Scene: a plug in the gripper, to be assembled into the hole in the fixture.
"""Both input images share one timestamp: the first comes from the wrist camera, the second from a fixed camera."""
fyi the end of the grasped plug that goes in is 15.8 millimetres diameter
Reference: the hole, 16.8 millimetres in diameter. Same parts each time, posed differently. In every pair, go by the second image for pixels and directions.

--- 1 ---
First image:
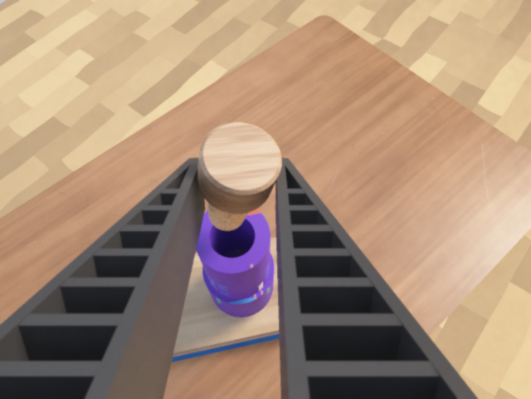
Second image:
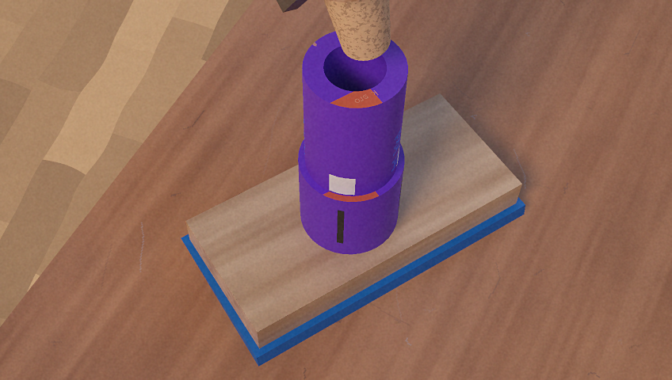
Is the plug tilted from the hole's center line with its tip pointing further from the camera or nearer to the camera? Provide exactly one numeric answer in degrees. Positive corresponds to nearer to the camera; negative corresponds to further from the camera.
-4
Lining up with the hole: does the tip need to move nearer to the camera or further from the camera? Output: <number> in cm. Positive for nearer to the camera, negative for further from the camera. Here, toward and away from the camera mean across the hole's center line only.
-0.27
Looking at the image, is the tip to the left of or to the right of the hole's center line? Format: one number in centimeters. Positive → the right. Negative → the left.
0.24
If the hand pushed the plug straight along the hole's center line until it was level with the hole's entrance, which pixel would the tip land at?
(364, 75)

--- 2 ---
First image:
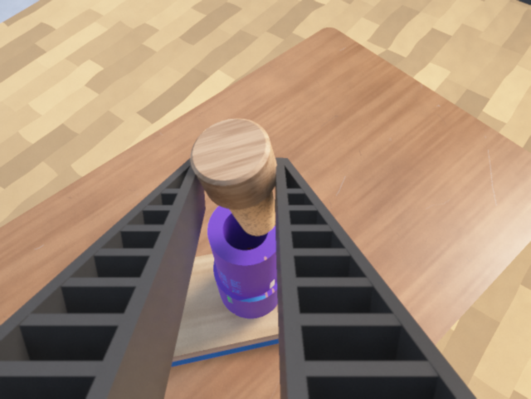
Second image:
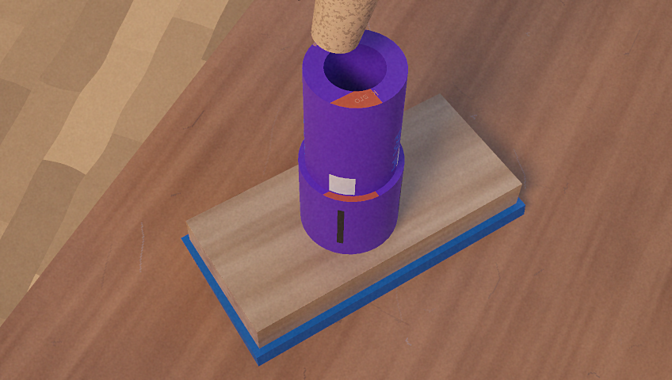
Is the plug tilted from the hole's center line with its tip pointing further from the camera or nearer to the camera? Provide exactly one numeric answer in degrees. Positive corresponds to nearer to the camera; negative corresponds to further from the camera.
1
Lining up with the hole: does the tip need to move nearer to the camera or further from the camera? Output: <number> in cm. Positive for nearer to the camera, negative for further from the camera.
-0.03
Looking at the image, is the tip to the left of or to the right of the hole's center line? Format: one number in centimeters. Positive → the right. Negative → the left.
-0.53
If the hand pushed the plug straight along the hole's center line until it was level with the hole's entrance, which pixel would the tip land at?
(334, 67)
